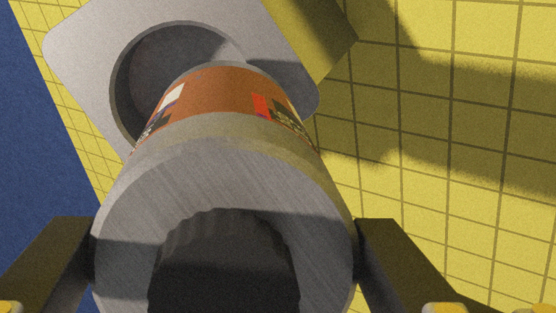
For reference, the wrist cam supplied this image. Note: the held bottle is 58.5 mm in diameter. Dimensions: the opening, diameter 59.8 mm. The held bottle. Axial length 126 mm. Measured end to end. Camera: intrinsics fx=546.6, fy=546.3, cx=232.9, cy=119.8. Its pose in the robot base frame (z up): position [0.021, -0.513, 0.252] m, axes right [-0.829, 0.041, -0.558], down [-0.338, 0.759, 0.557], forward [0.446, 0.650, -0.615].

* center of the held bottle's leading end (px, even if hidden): (225,129)
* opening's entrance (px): (184,96)
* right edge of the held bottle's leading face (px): (290,129)
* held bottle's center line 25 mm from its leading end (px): (225,147)
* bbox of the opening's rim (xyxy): [113, 25, 254, 163]
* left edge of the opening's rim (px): (113,96)

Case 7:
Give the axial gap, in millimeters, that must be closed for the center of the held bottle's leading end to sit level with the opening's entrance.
Unclear from nearly end-on: probably 0 to 13 mm. A side view would help.
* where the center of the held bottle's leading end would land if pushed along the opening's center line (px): (225,124)
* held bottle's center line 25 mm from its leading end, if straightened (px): (225,147)

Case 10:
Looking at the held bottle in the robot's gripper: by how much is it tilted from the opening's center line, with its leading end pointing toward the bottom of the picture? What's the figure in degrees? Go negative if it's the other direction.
0.0

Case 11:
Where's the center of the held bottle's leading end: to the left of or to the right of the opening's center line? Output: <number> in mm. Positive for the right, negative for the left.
17.4

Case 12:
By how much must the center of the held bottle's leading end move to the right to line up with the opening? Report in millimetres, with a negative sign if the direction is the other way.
-17.4

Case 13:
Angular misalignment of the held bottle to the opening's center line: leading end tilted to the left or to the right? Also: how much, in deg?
0.0 degrees

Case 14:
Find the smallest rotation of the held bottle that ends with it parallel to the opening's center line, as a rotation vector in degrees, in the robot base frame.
[0, 0, 0]

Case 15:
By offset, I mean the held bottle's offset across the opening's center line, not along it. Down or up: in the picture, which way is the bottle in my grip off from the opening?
down

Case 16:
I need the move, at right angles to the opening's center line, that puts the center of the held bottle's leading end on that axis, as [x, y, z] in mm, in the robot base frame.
[17.0, -11.8, 5.1]
